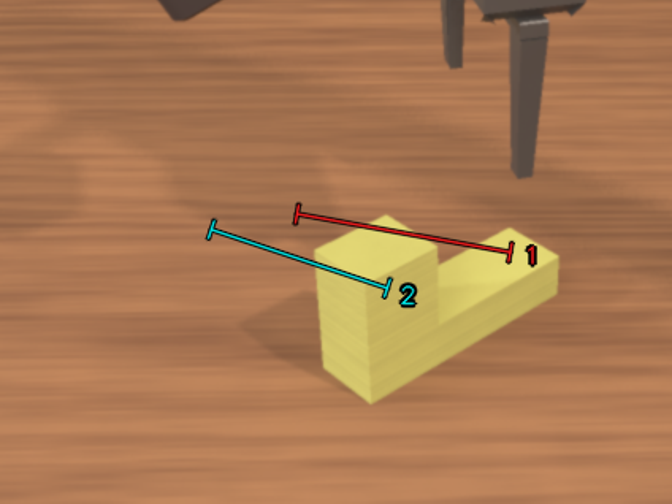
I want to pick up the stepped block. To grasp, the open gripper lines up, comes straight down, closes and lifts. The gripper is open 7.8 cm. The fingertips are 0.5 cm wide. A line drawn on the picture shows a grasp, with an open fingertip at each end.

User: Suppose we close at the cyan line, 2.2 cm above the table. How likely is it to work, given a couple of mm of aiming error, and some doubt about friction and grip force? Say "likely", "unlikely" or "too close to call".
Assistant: unlikely
